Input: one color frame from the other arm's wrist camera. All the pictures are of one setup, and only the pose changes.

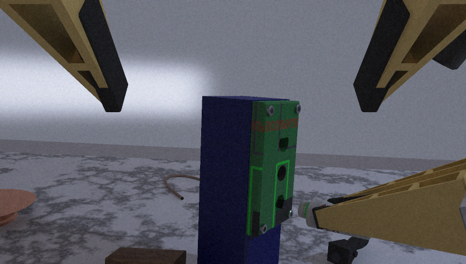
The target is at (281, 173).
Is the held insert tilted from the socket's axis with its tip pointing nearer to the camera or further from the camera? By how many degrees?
Further, 2°
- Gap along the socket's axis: 24.4 mm

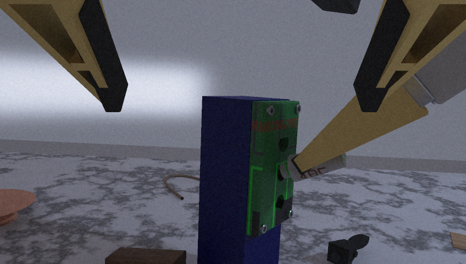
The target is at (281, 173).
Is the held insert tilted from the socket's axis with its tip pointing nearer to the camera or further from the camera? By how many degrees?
Nearer, 2°
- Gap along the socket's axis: 2.2 mm

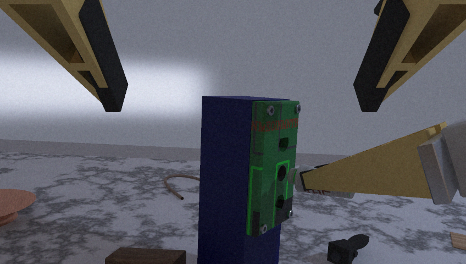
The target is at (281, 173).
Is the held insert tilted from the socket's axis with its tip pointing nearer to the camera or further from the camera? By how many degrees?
0°
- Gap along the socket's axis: 7.5 mm

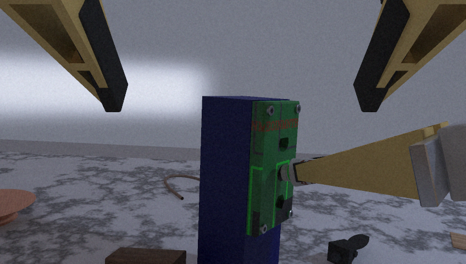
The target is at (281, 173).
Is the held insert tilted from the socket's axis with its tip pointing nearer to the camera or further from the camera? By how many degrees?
Nearer, 2°
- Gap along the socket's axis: 5.9 mm
